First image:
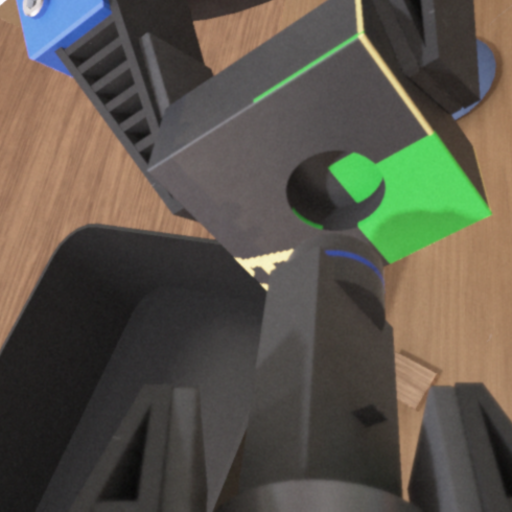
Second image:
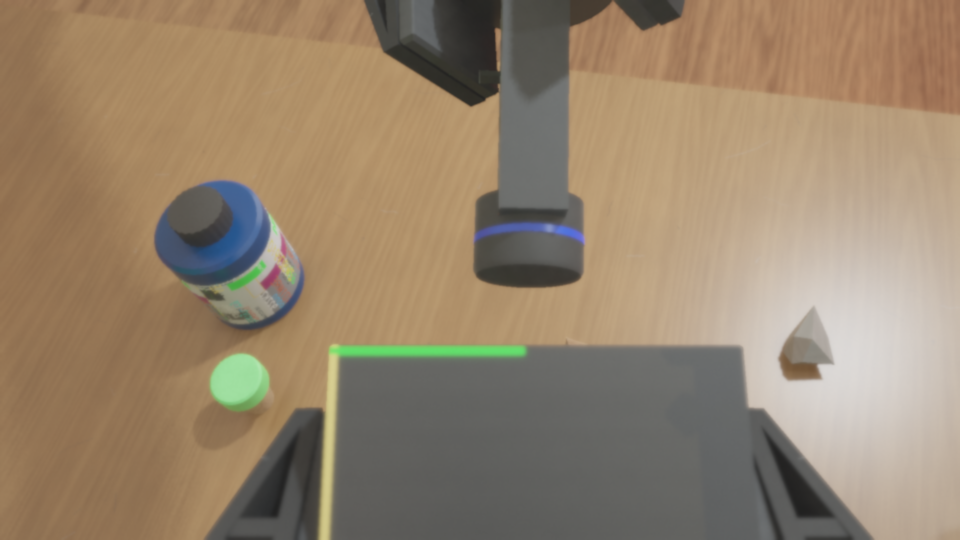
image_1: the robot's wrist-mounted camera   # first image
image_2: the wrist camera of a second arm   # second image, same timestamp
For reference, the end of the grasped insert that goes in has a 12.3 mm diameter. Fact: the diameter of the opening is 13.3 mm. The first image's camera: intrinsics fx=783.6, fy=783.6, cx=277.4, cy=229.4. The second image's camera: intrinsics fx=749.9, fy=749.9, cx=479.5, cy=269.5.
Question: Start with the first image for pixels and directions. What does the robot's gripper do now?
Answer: Shift the grasped insert 3.9 mm toward the viewer. Then slide it straight in.

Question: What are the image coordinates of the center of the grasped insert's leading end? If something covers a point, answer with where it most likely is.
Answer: [334, 269]

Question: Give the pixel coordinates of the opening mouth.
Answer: [336, 192]

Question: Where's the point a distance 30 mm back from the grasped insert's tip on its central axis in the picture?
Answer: [326, 480]

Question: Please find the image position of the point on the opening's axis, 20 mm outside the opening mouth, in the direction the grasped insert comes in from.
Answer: [338, 298]

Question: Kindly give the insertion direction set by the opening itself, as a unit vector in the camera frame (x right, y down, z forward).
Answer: [0.05, -0.64, 0.77]

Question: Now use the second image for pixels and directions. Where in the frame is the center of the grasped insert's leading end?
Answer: [528, 276]

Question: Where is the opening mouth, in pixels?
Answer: [507, 370]

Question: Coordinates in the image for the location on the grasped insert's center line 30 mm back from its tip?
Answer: [531, 35]

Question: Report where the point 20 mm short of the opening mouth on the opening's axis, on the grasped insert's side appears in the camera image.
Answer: [506, 189]

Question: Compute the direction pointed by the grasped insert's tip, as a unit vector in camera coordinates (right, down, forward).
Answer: [-0.03, 0.97, -0.24]

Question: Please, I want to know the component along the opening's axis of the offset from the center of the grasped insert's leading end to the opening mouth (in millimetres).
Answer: 10.8 mm

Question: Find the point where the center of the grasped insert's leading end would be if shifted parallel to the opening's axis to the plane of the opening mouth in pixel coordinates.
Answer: [529, 374]

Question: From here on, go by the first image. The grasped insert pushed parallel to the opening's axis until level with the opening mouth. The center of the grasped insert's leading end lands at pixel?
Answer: [333, 215]

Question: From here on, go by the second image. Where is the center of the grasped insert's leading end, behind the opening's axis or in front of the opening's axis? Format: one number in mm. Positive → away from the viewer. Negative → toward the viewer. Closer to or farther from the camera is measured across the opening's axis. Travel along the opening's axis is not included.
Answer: 3.2

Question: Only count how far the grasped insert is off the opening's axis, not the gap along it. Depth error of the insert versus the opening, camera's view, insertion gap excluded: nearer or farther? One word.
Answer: farther
